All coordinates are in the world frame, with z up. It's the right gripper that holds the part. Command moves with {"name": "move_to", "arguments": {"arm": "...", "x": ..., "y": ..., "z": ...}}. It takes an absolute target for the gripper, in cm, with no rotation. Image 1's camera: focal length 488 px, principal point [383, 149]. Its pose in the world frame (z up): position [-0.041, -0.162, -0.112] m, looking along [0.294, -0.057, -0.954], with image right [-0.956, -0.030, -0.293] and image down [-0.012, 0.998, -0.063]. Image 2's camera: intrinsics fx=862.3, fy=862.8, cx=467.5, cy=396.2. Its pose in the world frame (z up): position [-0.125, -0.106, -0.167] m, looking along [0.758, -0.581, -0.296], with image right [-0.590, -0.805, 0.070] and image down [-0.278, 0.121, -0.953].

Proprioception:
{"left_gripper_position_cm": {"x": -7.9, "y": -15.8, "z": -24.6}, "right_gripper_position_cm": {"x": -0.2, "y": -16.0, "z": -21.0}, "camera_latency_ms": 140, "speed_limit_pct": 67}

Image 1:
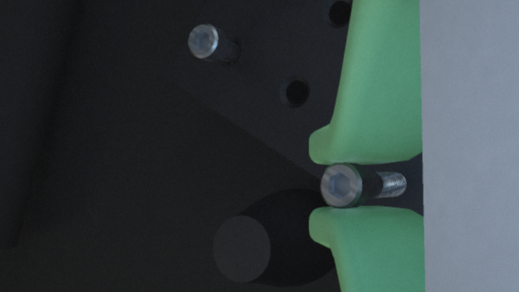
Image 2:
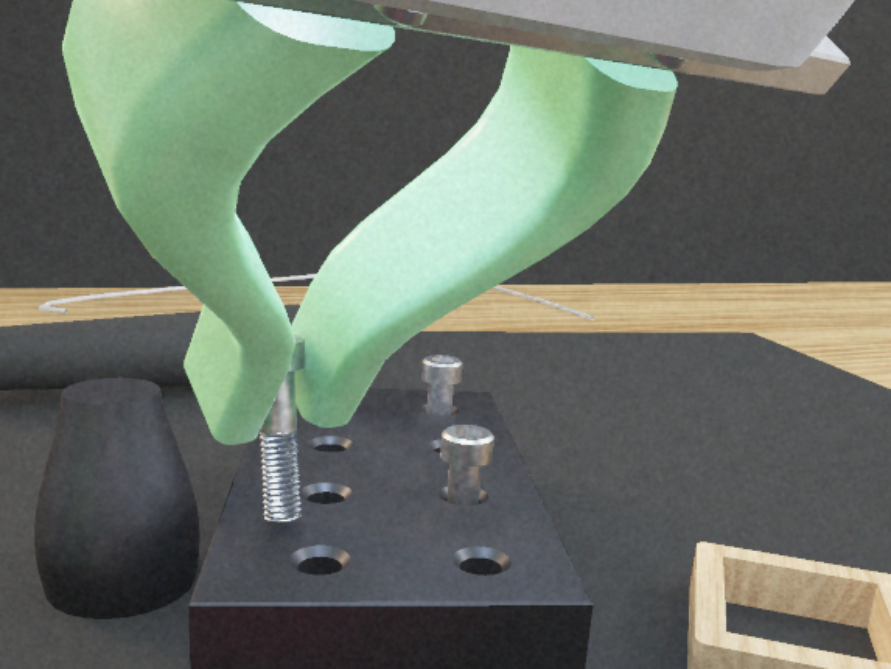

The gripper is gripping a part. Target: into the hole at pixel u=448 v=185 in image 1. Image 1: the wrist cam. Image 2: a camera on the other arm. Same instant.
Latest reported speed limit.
67%
